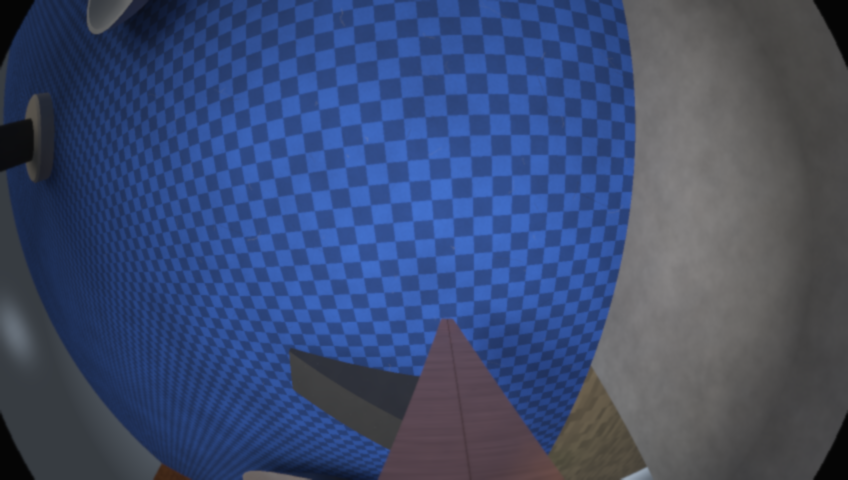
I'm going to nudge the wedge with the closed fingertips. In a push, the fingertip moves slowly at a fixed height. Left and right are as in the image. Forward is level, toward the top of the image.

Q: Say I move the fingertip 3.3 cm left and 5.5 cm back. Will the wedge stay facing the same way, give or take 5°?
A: Yes.
